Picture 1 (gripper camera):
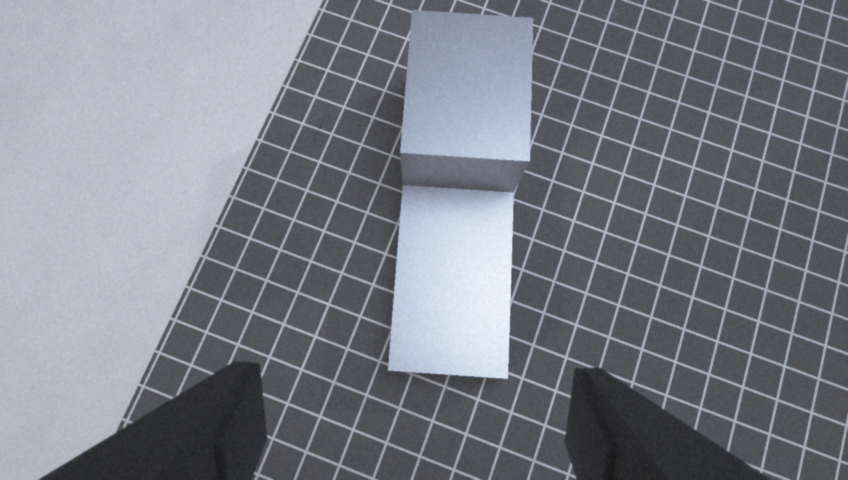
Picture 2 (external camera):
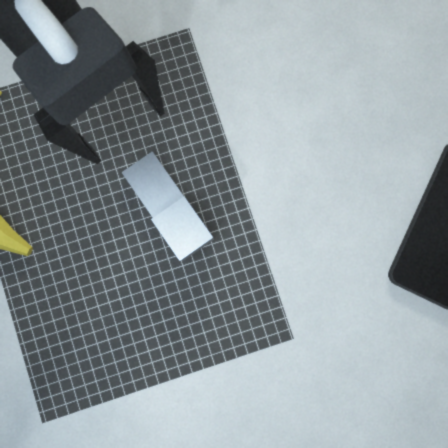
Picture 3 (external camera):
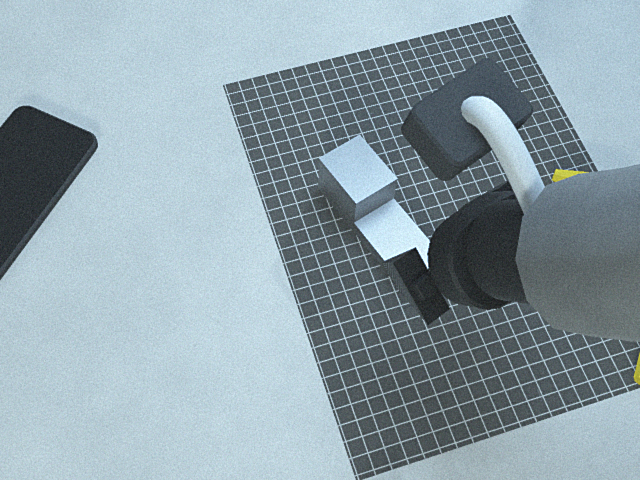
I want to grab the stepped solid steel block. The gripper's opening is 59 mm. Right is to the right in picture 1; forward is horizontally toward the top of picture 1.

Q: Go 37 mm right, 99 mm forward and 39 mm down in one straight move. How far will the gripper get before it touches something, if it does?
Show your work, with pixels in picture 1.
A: Path of the gripper's tip: [416, 403] to [541, 54]
Height above the table: 72 mm to 33 mm
After 80 mm, a finger hits the stepped solid steel block at [404, 152].
Answer: About 80 mm
